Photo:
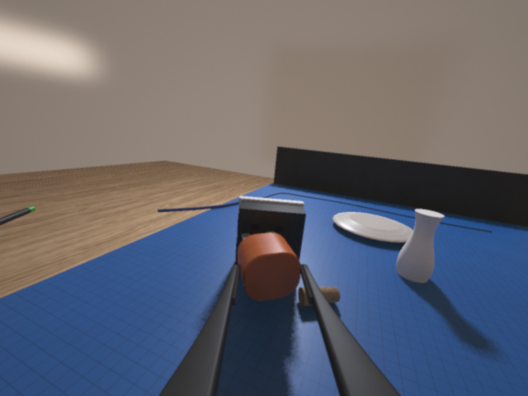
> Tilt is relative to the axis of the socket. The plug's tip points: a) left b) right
a

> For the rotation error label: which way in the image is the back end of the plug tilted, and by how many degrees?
Right, 13°

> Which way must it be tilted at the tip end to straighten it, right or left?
right

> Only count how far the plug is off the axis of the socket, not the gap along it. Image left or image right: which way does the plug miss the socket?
Image left

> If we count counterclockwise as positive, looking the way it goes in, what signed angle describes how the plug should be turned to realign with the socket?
-5°

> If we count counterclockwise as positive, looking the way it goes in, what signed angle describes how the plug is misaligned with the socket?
5°

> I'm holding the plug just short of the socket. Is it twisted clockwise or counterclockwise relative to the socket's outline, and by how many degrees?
Counterclockwise, 5 degrees.
